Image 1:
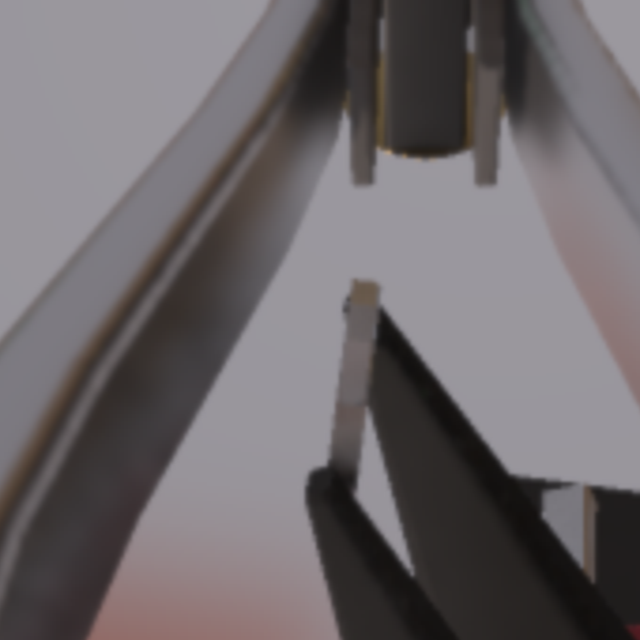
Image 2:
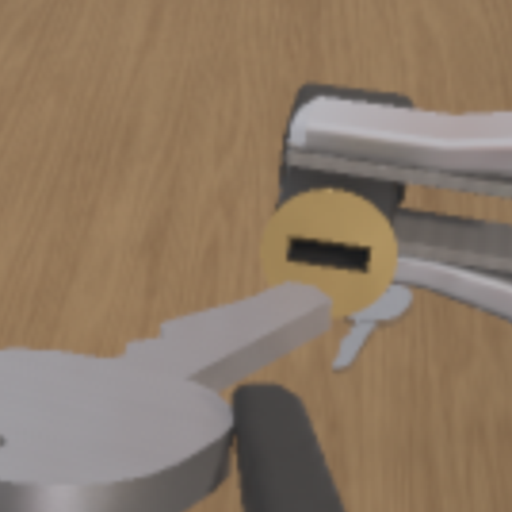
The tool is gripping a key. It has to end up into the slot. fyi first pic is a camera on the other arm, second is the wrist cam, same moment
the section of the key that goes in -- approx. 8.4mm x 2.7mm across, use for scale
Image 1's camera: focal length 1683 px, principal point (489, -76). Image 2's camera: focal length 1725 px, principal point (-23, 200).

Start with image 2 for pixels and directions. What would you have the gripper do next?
Tilt the key's rear end 21 degrees right and 2 degrees away from the camera, pivoting on its tip. Twist it 5 degrees clockwise, as seen from its rear end. Move the key 1.8 mm right and 5.8 mm away from the camera. Then push it straight in.
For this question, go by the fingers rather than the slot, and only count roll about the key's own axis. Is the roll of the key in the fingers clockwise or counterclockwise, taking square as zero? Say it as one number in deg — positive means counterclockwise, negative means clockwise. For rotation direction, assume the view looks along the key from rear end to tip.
-3
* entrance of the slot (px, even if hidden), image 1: (425, 97)
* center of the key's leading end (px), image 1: (364, 292)
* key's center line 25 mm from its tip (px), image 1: (357, 355)
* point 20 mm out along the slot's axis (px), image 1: (423, 241)
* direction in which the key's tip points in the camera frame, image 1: [0.10, -0.48, -0.87]
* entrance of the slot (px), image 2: (328, 254)
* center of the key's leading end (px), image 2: (300, 298)
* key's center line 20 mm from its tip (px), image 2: (196, 352)
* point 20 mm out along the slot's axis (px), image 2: (316, 322)
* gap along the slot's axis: 29.9 mm
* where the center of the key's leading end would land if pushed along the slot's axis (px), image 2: (321, 199)
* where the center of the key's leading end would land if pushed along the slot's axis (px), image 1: (359, 85)
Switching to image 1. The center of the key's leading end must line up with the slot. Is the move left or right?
right
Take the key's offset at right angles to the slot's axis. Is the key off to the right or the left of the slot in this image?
The left
